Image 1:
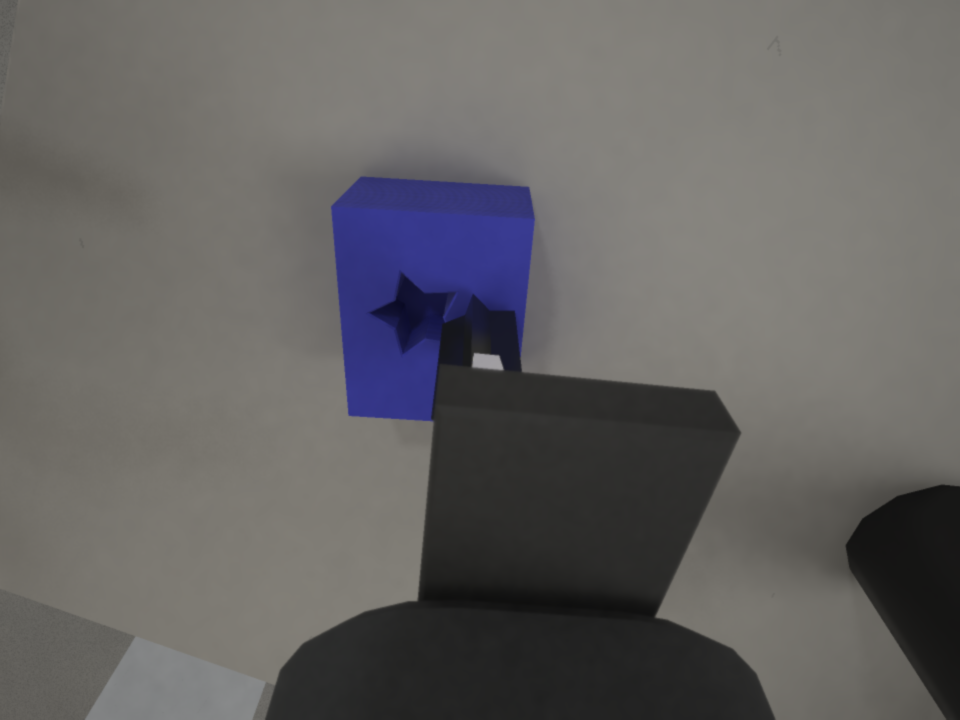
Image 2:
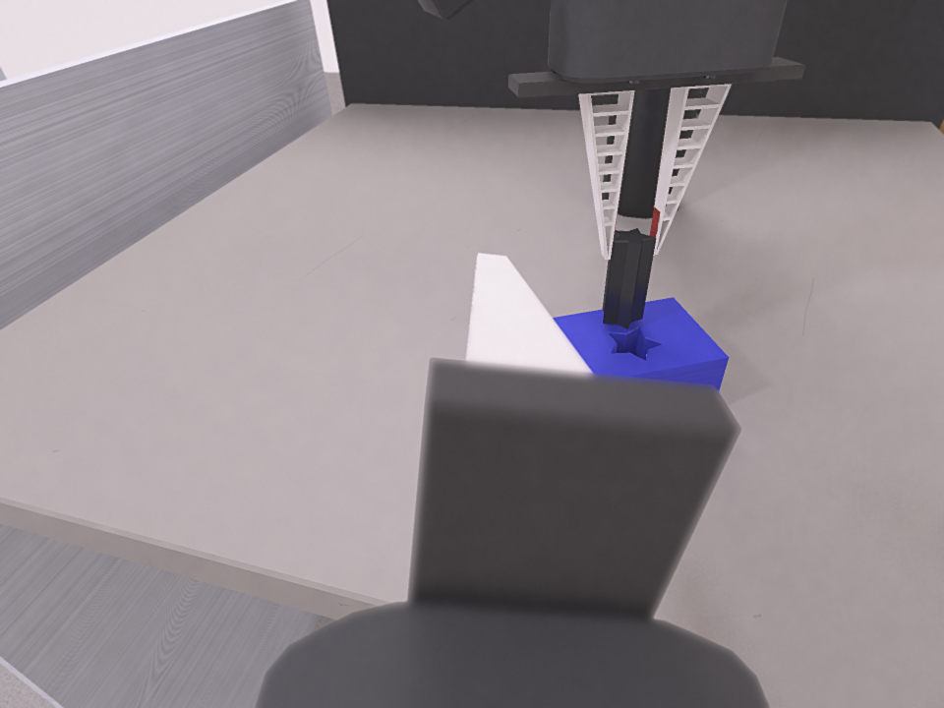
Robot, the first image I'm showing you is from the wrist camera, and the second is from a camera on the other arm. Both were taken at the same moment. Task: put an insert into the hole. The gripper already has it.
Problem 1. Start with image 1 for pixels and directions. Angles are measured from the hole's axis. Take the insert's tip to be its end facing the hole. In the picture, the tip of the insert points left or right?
left
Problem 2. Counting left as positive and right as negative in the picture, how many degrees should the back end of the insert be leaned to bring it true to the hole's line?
2°
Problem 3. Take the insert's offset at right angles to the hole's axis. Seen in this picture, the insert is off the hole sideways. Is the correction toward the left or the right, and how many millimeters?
Toward the left, 21 mm
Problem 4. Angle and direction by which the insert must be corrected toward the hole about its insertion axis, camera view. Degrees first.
4° counterclockwise
